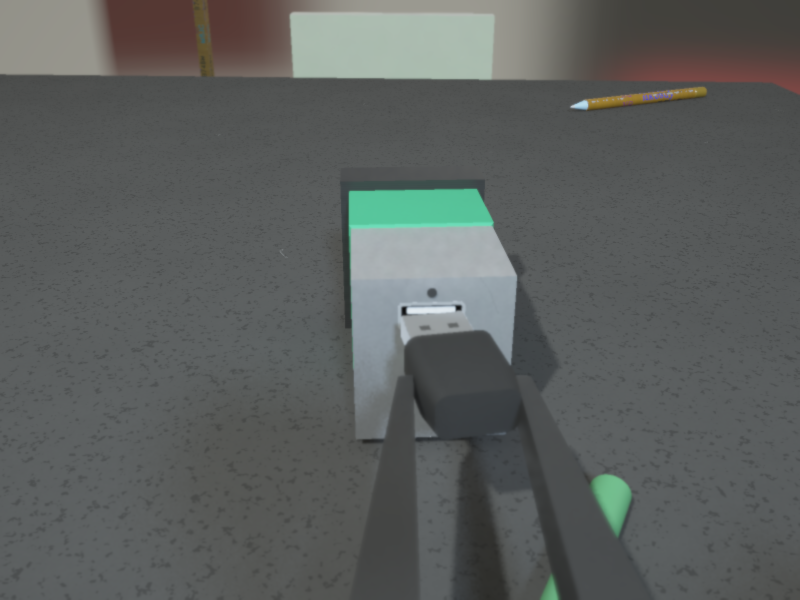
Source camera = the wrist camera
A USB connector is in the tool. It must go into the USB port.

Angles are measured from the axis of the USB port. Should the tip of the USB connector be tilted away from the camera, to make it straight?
Yes
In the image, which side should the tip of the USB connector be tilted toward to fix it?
Right
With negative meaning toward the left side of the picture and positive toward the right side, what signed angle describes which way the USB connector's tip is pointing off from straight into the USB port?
-8°
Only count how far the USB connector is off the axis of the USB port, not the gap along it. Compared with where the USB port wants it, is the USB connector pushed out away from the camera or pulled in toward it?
Pulled in
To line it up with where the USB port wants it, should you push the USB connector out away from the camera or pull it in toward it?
Push out
